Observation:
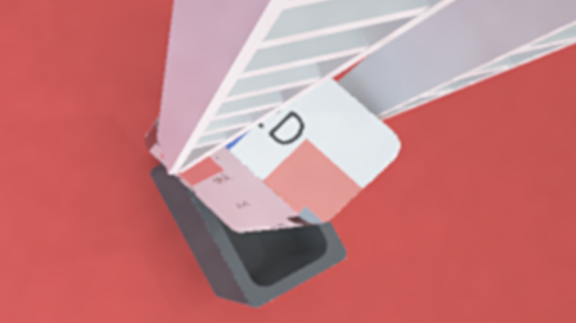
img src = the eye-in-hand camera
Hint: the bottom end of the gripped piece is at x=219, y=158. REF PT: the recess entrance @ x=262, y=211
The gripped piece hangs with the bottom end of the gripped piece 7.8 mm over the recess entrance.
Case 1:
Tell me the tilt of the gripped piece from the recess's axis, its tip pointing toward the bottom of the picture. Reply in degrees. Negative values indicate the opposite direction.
3.8
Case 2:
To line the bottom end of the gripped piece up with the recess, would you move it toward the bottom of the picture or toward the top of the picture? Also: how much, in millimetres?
16.9 mm down
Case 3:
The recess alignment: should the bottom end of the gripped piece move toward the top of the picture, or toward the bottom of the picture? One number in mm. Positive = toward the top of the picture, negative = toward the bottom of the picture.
-16.9
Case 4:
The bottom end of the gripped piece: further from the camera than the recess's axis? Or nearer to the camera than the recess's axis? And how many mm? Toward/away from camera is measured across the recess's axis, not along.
14.6 mm nearer
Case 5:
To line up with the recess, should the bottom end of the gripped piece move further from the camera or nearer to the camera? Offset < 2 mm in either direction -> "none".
Further
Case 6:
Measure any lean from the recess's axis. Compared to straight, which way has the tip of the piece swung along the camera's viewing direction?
Away from the camera
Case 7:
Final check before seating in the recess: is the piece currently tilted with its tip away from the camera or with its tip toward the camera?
It is tilted with its tip 10.8° away from the camera.
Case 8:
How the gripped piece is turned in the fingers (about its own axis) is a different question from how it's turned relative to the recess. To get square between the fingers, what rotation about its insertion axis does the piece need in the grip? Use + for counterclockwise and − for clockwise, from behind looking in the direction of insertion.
-30.9°
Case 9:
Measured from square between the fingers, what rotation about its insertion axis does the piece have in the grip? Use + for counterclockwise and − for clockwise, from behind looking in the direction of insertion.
30.9°
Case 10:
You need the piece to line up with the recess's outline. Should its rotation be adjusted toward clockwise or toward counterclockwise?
It should be adjusted toward clockwise.
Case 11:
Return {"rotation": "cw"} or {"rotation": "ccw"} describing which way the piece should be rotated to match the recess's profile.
{"rotation": "cw"}
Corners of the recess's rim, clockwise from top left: x=191, y=170, x=266, y=130, x=333, y=251, x=258, y=292
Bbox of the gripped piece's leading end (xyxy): [138, 81, 303, 237]
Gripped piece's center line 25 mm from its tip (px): x=239, y=146
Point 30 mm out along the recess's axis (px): x=315, y=210
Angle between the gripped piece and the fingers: 12.7°
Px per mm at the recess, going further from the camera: 3.2
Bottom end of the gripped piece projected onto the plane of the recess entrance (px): x=209, y=160
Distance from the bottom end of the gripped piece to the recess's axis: 22.3 mm
